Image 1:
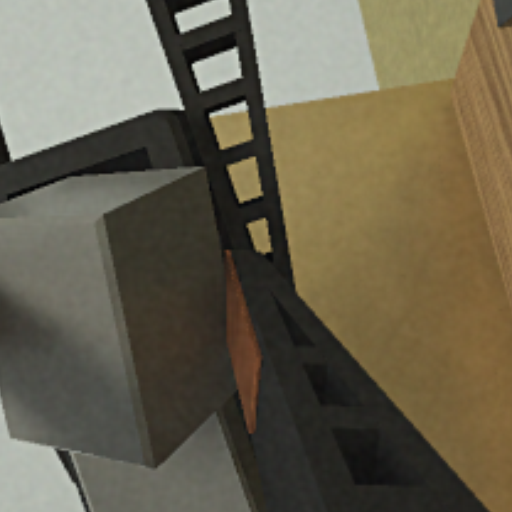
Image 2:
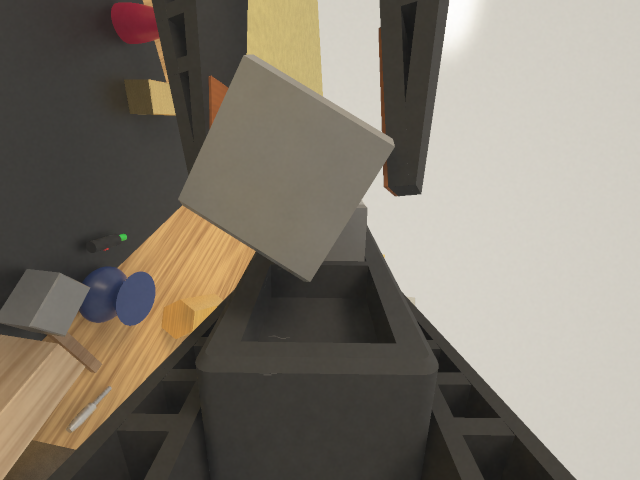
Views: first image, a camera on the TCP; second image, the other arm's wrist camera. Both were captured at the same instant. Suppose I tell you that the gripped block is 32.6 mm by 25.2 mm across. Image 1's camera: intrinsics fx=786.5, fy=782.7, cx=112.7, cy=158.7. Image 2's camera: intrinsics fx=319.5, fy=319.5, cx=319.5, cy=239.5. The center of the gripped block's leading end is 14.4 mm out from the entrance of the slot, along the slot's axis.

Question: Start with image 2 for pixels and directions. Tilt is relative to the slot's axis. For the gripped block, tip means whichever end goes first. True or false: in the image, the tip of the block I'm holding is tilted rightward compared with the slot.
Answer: False
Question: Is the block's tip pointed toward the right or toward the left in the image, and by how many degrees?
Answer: Toward the left, 29°
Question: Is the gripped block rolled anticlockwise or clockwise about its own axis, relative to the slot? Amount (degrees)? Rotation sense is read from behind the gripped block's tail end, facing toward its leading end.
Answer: clockwise, 11°
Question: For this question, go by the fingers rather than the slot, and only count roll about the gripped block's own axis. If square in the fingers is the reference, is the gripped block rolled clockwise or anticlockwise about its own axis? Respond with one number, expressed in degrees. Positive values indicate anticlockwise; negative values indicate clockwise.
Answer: 15
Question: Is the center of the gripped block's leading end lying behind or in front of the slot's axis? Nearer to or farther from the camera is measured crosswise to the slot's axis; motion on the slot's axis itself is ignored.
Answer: behind
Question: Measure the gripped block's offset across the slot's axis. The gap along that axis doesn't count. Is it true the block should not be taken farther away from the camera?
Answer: Yes
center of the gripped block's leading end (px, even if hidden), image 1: x=157, y=272
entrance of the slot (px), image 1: x=106, y=261
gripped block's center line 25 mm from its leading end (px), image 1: x=51, y=338
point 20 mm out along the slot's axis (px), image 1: x=84, y=287
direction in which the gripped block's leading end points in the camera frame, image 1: [0.59, -0.23, 0.78]
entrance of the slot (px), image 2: x=319, y=294
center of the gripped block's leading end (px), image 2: x=271, y=227
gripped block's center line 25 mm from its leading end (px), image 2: x=333, y=118
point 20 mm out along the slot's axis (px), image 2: x=320, y=204
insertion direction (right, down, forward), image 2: [-0.01, 0.95, 0.31]
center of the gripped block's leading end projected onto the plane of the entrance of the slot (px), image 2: x=274, y=289
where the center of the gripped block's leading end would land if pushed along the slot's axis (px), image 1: x=165, y=256
